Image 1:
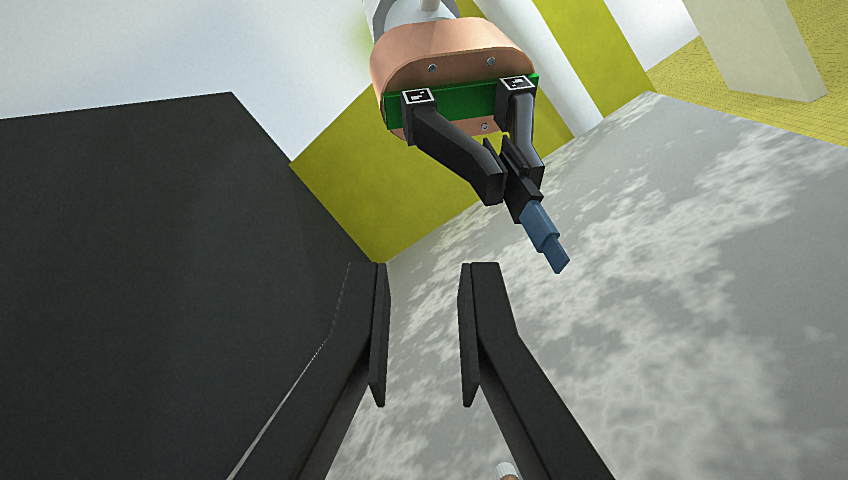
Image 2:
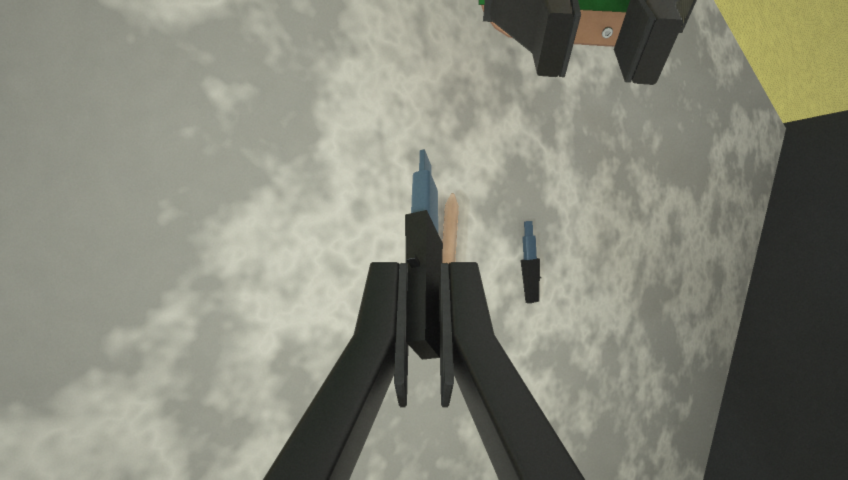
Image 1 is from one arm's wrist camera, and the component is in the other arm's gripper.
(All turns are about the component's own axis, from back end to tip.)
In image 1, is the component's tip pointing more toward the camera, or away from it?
toward

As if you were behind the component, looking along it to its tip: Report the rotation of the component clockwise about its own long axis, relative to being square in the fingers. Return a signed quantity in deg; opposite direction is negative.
-18

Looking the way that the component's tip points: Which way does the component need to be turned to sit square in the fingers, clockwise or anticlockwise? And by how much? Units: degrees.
18° clockwise

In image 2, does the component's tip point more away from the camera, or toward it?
away

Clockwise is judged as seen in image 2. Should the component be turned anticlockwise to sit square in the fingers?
no

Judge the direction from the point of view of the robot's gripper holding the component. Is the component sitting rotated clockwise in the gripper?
no
